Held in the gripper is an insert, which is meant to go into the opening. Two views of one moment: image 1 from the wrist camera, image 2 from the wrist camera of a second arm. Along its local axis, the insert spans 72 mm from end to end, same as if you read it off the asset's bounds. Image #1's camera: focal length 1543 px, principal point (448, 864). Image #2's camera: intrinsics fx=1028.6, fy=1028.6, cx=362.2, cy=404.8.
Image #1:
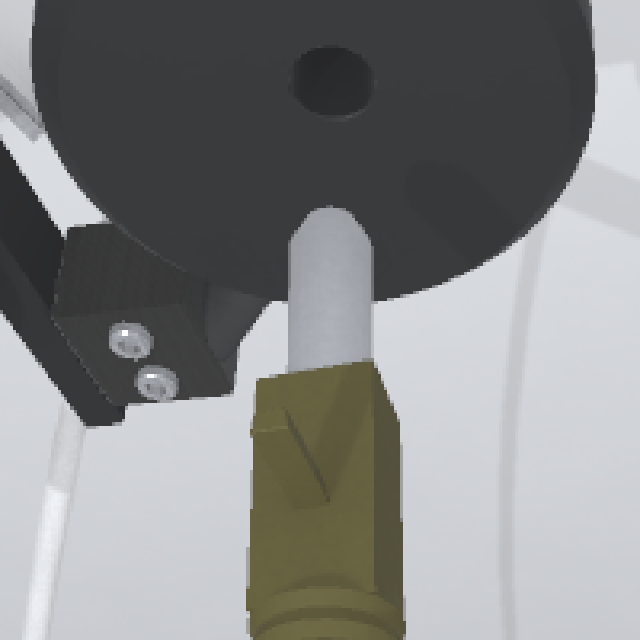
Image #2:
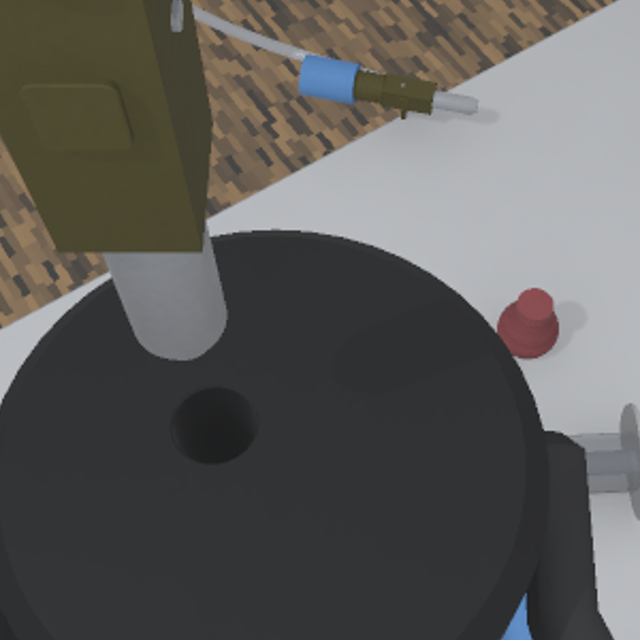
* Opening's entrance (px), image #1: (332, 84)
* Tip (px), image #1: (331, 227)
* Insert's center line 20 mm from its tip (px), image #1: (329, 425)
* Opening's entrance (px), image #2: (214, 424)
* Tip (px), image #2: (184, 333)
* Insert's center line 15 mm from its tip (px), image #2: (147, 213)
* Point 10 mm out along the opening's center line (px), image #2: (198, 371)
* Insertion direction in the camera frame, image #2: [0.00, 0.43, 0.90]
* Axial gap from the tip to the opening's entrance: 16 mm
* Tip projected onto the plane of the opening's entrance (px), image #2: (213, 423)
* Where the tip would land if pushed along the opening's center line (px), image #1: (332, 83)
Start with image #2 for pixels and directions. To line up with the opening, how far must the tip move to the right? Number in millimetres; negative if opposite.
0
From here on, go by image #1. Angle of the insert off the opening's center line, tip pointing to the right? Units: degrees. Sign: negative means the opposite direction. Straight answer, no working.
0.0
